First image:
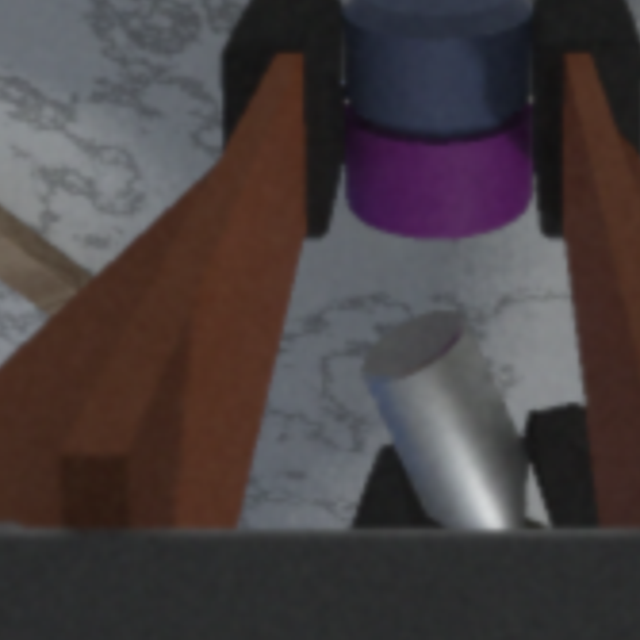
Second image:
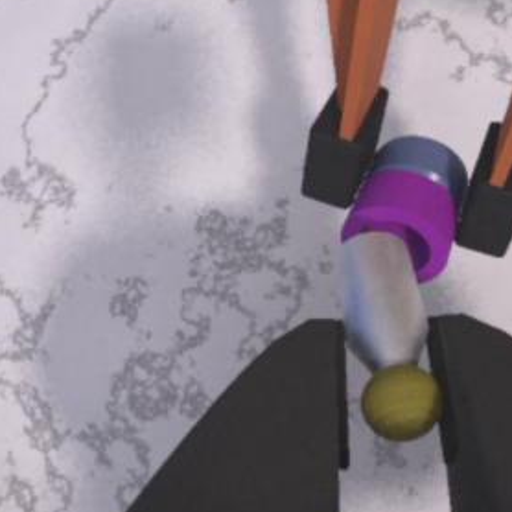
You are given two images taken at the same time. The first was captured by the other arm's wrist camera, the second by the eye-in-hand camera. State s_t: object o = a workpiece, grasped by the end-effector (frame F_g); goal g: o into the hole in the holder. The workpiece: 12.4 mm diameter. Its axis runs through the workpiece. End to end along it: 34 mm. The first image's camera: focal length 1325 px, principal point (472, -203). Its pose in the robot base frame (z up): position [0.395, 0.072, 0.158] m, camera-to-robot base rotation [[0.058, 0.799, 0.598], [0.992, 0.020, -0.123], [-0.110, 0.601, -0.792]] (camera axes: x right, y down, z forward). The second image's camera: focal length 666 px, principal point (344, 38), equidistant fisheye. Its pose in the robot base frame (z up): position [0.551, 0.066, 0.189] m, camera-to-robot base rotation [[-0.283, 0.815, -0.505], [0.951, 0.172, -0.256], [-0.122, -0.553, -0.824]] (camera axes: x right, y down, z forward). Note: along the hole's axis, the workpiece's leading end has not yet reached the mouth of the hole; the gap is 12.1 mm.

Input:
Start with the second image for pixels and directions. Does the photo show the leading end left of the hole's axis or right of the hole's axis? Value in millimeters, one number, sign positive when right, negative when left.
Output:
-3.2

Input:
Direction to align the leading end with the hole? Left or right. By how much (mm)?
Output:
right, 3.2 mm

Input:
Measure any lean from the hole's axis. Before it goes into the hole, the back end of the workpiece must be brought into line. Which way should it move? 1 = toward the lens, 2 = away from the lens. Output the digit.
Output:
2

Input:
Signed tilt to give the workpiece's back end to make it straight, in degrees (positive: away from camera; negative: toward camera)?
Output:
+7°

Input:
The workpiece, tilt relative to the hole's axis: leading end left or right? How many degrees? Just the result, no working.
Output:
left, 24°

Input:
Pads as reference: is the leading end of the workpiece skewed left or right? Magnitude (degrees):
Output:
left, 5°

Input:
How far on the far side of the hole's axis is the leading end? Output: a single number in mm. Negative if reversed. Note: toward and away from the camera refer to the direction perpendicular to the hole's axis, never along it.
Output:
-9.6

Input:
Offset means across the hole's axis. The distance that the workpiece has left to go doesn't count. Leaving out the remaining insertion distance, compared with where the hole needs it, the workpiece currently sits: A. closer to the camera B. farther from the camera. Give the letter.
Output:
A
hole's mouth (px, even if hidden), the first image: (439, 194)
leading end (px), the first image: (411, 342)
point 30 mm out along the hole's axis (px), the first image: (439, 436)
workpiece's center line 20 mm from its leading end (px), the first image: (488, 505)
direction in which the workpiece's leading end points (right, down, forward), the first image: [-0.41, -0.91, -0.06]
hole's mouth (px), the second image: (393, 248)
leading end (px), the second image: (370, 256)
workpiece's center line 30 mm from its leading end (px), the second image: (403, 410)
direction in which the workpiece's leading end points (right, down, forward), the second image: [-0.12, -0.46, 0.88]
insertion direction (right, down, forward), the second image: [0.31, -0.46, 0.83]
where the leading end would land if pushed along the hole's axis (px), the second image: (389, 208)
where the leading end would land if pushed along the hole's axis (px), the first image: (411, 236)

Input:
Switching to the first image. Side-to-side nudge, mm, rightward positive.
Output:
3.1 mm

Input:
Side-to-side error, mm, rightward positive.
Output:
-3.1 mm
